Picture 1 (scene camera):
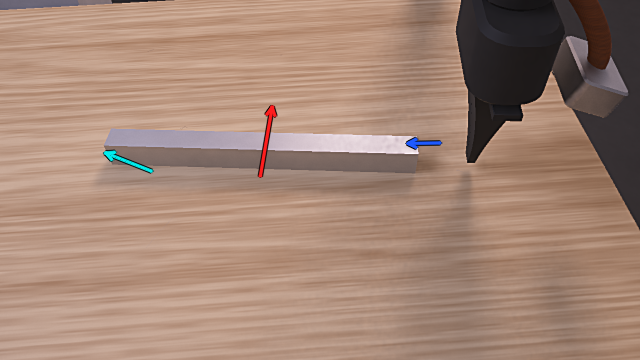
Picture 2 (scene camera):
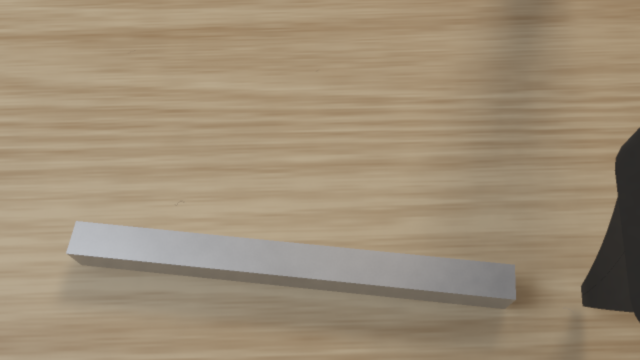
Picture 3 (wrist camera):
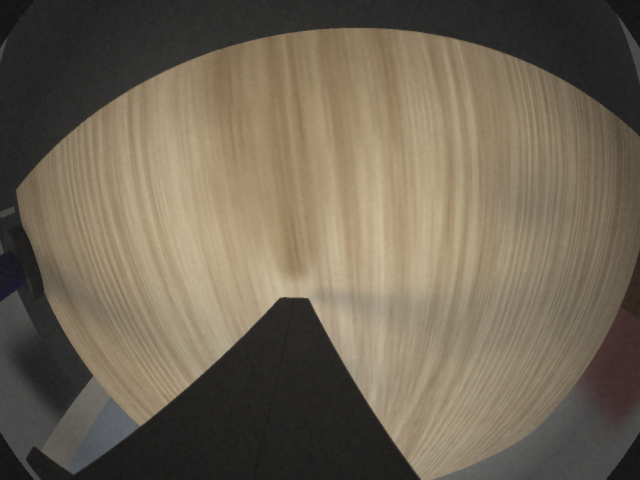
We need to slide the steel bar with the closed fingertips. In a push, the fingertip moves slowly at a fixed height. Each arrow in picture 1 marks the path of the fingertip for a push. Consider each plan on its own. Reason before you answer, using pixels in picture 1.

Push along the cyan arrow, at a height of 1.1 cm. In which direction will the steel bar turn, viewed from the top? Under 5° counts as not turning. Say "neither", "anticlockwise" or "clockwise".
Center of mass: (261, 150)
Path: (151, 171) to (105, 153)
Looking along the push, its line passes 5.9 cm left of the center of mass.
The fingertip meets that side 67° from head-on, so it slides along it, and the force ends up near the center of mass.
Answer: neither

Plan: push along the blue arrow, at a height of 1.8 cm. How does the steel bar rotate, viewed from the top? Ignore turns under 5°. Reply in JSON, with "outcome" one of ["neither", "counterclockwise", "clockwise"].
Center of mass: (261, 150)
Path: (439, 142) to (407, 143)
The line of the push goes through the center of mass.
That leaves almost no lever to turn it.
Answer: {"outcome": "neither"}
